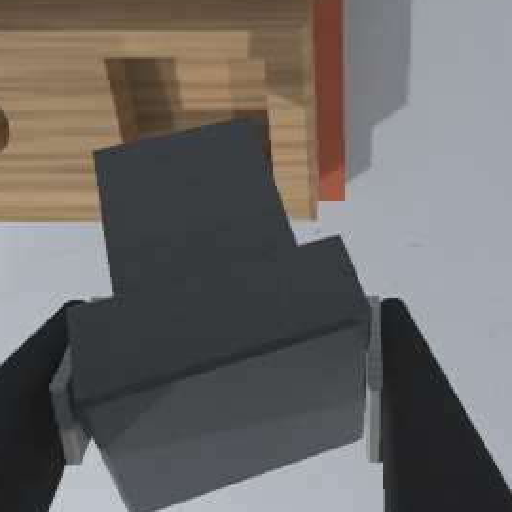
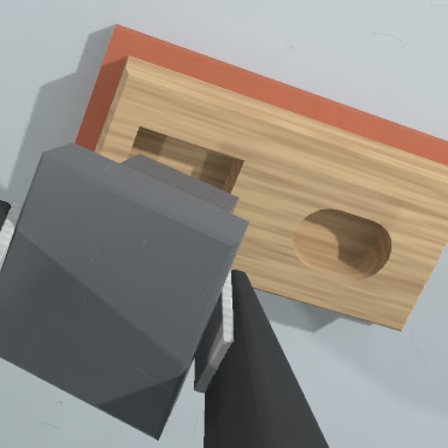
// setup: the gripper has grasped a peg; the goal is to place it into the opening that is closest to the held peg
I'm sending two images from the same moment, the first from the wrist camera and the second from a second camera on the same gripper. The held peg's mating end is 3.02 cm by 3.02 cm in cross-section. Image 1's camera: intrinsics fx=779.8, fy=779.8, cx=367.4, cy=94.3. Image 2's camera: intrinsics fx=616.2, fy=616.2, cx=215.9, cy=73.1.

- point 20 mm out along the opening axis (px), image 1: (177, 180)
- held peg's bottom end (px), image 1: (184, 184)

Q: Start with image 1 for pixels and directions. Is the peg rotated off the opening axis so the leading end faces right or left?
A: left

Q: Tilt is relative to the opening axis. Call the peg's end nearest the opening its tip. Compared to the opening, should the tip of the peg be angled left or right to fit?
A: Right.
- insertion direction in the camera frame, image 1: [-0.01, -0.58, 0.82]
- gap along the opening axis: 21 mm
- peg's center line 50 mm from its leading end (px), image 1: (239, 409)
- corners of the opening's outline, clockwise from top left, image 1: (103, 58), (263, 58), (273, 178), (130, 178)
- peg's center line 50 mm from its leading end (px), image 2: (103, 290)

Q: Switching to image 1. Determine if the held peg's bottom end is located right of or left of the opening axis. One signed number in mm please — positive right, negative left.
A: 1

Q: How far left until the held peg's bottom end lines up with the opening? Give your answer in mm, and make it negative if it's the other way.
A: 1
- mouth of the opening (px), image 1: (193, 121)
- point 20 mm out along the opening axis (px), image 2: (174, 224)
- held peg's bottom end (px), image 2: (169, 224)
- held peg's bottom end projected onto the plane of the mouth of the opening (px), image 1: (200, 121)
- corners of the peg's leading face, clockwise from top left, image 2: (139, 153), (239, 197), (198, 297), (102, 251)

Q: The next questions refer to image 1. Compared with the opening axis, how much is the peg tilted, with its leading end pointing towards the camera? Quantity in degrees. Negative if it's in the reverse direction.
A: 1
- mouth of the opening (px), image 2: (173, 192)
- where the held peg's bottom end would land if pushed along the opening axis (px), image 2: (168, 190)
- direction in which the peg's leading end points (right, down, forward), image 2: [0.18, -0.02, 0.98]

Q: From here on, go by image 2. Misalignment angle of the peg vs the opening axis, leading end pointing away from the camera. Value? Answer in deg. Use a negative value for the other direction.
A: 14
